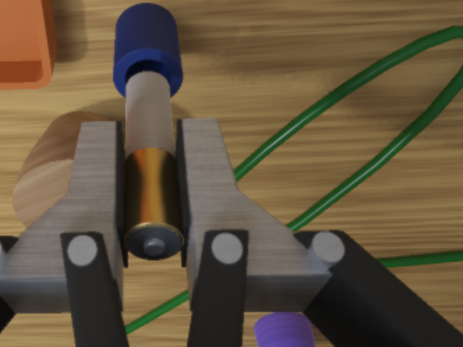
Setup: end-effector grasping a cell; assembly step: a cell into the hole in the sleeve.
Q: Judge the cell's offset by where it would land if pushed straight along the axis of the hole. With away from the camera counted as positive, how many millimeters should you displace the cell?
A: 5.3 mm
